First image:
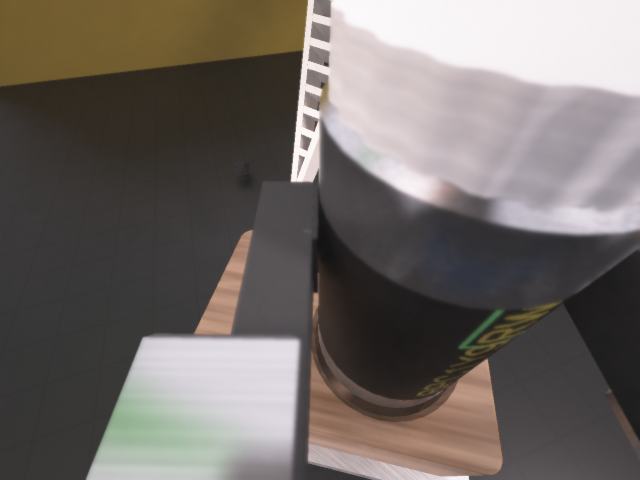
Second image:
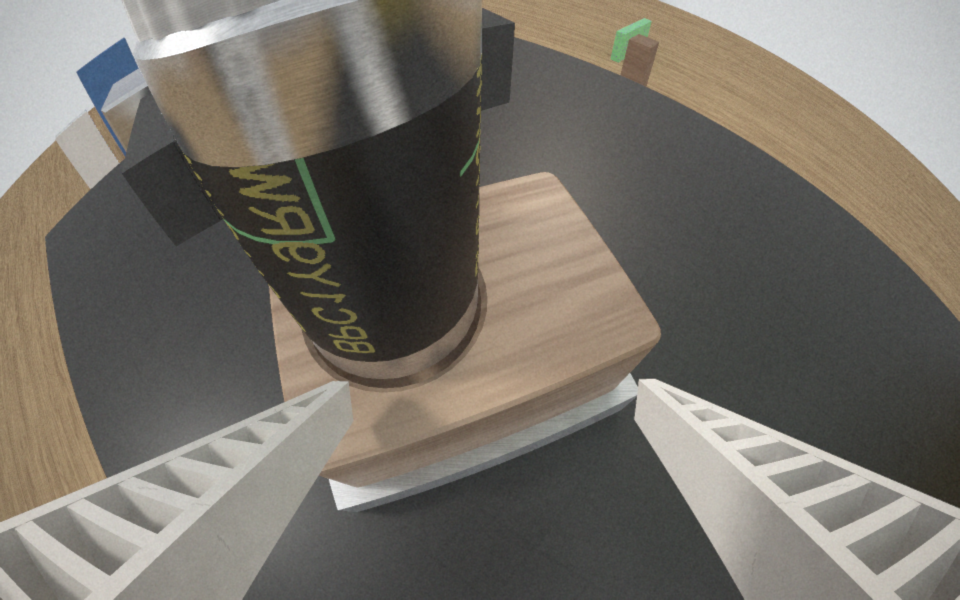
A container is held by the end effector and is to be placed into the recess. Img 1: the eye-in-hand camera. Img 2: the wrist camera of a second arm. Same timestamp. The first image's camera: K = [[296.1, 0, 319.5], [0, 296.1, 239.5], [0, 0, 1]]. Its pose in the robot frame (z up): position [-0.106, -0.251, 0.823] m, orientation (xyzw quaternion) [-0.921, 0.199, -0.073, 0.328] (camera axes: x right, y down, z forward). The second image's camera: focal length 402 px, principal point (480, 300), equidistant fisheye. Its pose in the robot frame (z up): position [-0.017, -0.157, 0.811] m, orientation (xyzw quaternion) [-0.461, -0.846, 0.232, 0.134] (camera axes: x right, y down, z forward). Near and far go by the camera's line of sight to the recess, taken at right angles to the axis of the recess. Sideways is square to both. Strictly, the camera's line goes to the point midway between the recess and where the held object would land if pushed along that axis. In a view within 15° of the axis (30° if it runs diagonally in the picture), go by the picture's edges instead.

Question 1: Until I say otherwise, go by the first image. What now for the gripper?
It's lined up and straight, so guide it straight in.
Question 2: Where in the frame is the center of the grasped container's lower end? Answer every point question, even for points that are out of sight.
(385, 332)
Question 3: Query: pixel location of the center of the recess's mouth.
(384, 335)
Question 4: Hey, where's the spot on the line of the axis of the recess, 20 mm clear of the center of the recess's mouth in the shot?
(393, 315)
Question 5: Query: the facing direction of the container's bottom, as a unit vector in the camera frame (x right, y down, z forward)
[-0.01, 0.63, 0.77]
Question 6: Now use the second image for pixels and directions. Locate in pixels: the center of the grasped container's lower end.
(389, 297)
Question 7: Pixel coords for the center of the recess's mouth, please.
(390, 299)
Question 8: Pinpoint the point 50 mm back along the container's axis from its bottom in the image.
(354, 185)
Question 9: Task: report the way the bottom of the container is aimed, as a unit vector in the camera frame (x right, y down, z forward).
[-0.01, 0.52, 0.86]
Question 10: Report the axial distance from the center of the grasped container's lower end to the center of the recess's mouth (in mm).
2 mm
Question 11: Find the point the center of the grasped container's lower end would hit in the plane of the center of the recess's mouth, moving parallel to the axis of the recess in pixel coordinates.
(390, 301)
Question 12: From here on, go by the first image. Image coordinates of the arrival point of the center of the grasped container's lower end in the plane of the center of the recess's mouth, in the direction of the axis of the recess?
(384, 334)
